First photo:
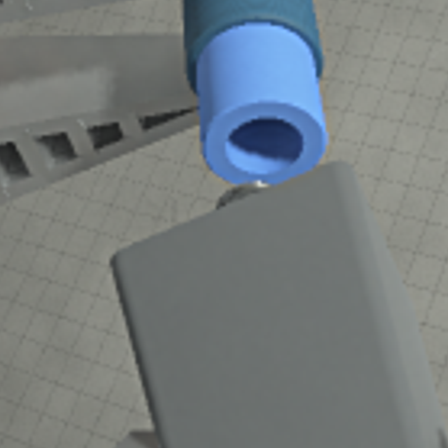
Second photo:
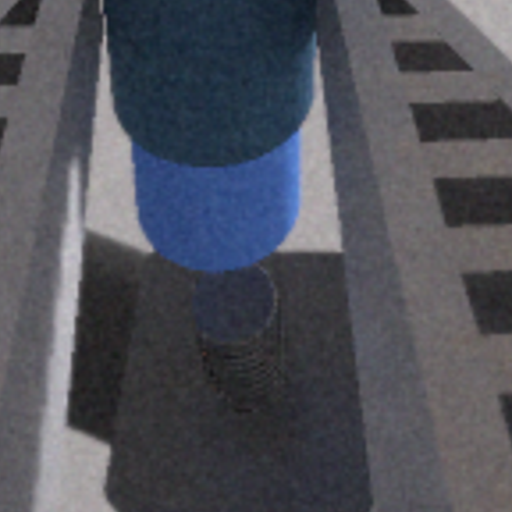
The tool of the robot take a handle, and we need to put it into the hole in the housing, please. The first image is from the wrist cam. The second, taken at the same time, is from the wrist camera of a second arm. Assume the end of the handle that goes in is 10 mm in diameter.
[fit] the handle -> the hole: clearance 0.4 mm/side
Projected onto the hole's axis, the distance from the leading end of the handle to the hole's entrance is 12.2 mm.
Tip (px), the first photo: [250, 209]
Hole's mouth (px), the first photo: [264, 146]
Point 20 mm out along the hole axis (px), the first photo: [278, 256]
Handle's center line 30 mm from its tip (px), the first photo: [296, 380]
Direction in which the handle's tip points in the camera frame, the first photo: [-0.26, -0.61, 0.75]
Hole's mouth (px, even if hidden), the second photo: [218, 201]
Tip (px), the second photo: [232, 299]
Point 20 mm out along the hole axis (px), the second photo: [223, 324]
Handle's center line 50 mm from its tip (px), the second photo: [282, 507]
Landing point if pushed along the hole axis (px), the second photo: [230, 222]
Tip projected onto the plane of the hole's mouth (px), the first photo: [244, 144]
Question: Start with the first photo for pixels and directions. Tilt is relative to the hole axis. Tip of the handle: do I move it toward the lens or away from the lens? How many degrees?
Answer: Toward the lens, 7.2°
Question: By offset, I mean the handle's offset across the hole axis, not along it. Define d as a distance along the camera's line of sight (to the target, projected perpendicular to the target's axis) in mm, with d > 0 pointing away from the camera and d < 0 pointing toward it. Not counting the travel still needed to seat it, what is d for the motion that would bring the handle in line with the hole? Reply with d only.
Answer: 0.8
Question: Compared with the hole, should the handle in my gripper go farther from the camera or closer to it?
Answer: It should go farther from the camera.
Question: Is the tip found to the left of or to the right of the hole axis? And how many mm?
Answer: Left, 2.8 mm
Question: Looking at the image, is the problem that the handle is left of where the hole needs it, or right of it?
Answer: It's left of it.
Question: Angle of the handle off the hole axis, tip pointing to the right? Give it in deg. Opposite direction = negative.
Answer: -5.8
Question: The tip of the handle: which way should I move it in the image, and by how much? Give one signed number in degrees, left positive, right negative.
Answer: -5.8°
